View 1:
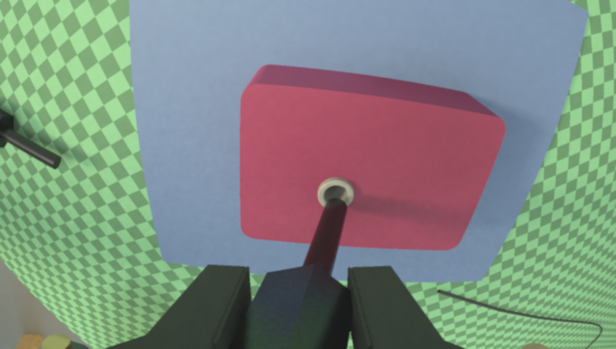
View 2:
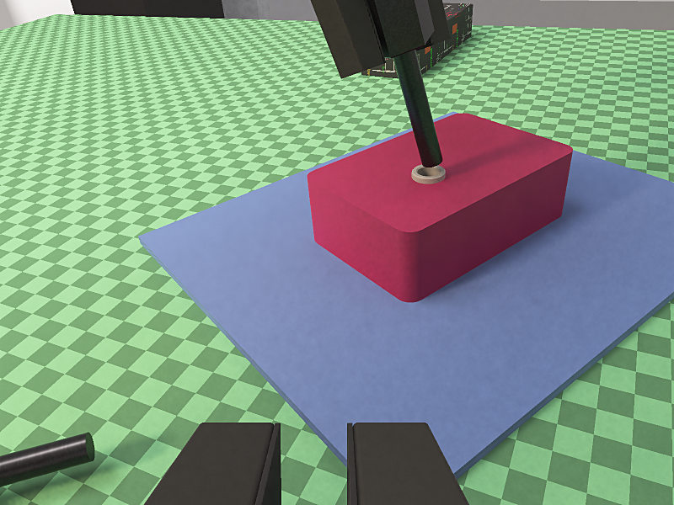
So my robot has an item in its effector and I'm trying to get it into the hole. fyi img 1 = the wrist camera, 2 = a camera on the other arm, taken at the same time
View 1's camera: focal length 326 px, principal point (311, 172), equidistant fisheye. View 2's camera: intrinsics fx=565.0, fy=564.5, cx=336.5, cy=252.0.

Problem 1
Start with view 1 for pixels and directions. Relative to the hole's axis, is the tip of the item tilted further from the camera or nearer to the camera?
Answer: further
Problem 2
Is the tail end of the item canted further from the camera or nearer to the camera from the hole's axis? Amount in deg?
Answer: nearer, 9.9°
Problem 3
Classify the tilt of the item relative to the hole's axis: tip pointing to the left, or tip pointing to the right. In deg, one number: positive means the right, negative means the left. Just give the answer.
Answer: +10.6
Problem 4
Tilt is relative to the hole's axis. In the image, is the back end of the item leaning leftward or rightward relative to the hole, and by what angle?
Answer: Leftward, 10.6°
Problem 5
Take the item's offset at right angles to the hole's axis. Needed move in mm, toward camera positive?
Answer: 2 mm
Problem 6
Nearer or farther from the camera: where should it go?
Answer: nearer
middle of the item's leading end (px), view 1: (336, 208)
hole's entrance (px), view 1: (336, 196)
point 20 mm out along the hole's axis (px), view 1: (340, 235)
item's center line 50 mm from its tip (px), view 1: (301, 321)
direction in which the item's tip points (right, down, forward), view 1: [0.20, -0.36, 0.91]
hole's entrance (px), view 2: (428, 170)
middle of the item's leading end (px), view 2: (432, 161)
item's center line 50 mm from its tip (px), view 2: (396, 24)
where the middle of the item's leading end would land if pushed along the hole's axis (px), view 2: (432, 172)
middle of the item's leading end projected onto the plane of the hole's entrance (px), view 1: (335, 200)
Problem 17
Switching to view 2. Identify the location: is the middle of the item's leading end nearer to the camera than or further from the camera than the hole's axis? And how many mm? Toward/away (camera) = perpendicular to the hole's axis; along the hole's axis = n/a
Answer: nearer, 1 mm
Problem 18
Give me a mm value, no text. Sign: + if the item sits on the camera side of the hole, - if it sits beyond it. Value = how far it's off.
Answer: 1
